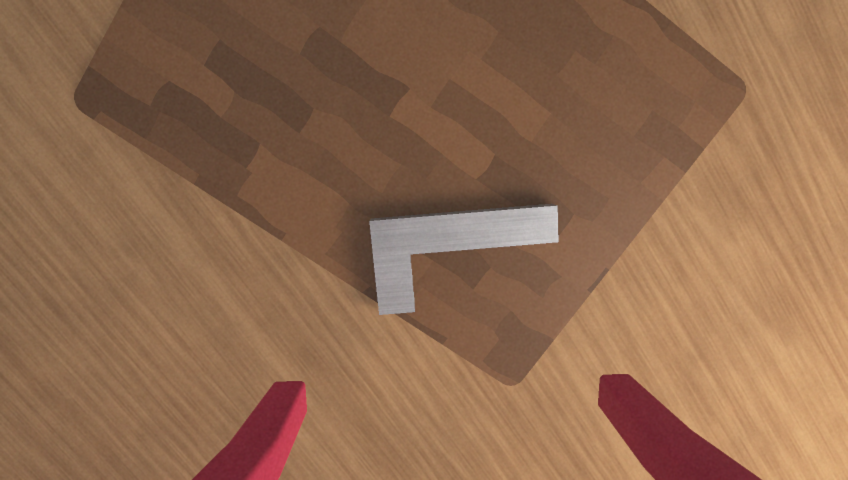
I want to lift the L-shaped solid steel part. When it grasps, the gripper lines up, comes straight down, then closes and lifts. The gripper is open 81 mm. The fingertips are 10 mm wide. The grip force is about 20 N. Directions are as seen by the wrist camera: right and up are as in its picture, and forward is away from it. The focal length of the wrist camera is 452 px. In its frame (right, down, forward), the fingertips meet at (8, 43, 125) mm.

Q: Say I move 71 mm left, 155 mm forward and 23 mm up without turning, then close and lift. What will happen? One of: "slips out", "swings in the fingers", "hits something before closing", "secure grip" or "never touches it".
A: hits something before closing

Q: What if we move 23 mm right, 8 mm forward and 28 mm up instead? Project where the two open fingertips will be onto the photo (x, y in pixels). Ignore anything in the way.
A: (391, 291) and (665, 286)

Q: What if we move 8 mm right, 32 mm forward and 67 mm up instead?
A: (354, 171) and (587, 168)
